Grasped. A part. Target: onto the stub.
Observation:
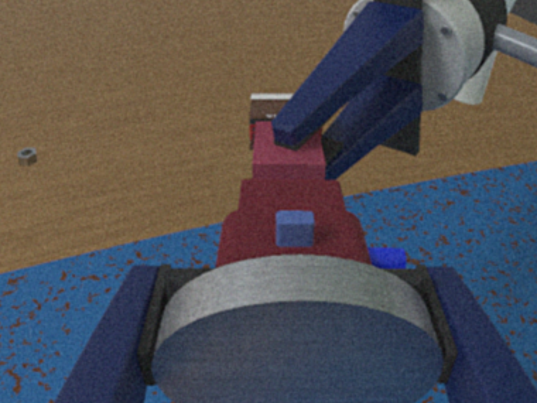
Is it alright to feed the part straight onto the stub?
Not yet. Shift the part 2.2 mm to the near side. Then push it straight on.
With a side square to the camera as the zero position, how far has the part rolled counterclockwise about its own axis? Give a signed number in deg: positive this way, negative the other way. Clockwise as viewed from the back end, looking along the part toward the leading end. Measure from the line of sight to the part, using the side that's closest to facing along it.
-4
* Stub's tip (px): (288, 177)
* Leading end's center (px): (290, 202)
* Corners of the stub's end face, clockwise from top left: (252, 163), (325, 164), (323, 191), (252, 190)
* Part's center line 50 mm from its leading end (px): (295, 314)
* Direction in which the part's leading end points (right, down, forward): [-0.02, -0.59, 0.81]
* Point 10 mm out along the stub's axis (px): (289, 192)
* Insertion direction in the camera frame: [-0.02, -0.60, 0.80]
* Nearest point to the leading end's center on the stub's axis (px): (289, 195)
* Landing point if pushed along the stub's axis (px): (289, 183)
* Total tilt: 0°
